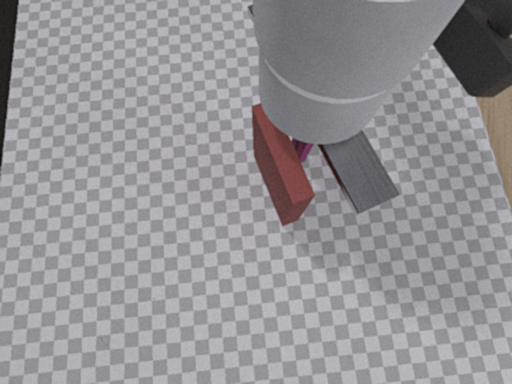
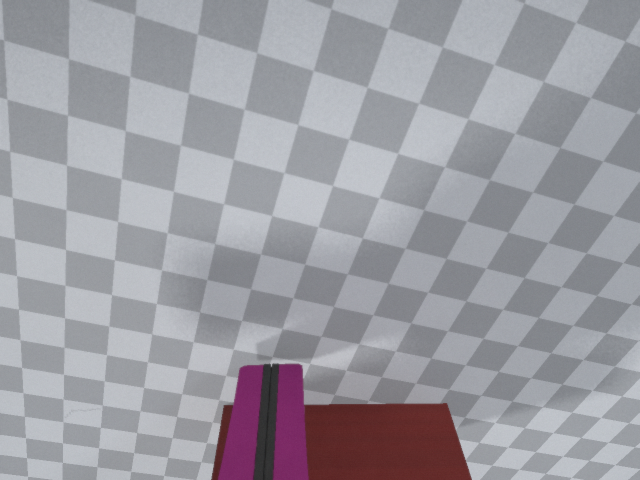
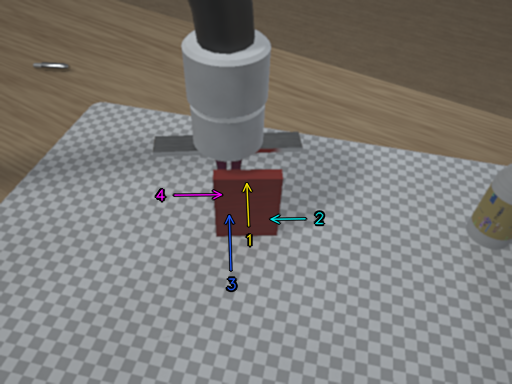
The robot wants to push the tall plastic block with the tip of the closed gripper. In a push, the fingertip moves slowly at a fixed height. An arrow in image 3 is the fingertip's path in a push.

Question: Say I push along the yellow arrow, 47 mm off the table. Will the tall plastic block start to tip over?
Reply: Yes
